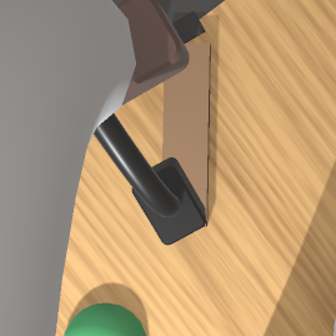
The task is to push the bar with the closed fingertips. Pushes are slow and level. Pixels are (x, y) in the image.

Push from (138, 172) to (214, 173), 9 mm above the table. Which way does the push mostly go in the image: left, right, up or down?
right

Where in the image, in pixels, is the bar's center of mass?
(186, 134)

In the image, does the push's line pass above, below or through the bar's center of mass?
Below it

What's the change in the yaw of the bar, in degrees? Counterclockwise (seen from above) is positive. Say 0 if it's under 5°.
33
